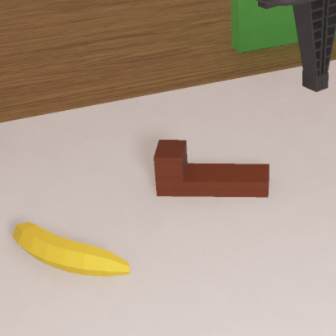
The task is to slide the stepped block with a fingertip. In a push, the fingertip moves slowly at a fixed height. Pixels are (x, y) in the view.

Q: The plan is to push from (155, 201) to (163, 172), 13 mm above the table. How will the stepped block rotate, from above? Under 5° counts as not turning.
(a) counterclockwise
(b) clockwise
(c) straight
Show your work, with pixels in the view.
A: In the view, it goes mostly up.
The center of mass is at (201, 174).
The push's line passes left of the center of mass.
Pushing up, left of the center of mass, turns it clockwise.
Answer: b
